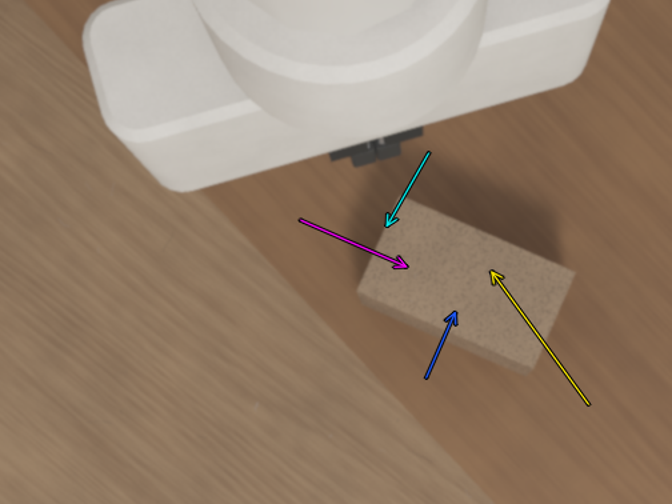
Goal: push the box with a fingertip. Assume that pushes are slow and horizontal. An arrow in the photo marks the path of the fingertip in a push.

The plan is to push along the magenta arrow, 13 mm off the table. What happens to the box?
It slides along with almost no turn.
